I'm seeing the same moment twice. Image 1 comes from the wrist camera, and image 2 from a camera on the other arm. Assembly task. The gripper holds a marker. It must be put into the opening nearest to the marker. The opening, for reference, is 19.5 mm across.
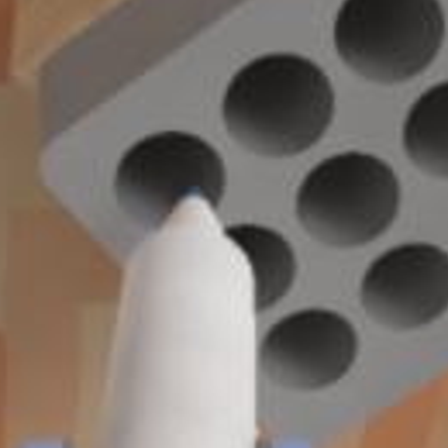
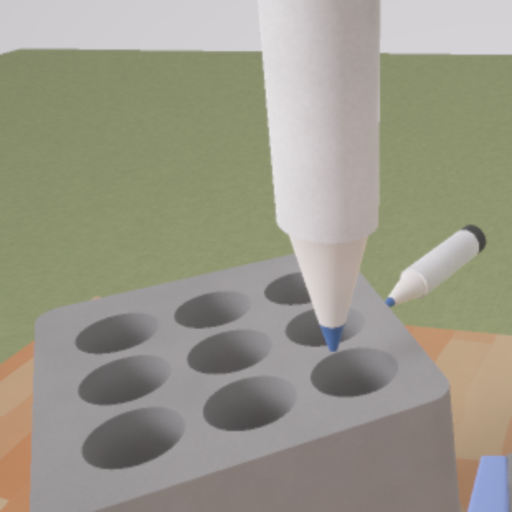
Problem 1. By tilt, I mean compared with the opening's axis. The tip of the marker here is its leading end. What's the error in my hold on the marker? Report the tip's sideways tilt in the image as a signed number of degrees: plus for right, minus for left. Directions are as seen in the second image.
-7°
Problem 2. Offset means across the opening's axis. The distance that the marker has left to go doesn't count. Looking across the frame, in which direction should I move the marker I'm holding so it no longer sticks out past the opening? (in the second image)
To the right.
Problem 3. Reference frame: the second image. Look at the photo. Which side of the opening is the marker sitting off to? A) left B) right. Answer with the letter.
A
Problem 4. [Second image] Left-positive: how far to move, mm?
-4 mm
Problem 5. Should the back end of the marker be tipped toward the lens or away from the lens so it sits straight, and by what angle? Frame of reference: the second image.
Away from the lens, 4°
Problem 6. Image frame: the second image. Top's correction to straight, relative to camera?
4° away from the camera.
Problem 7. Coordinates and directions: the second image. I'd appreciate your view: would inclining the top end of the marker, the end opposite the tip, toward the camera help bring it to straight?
No
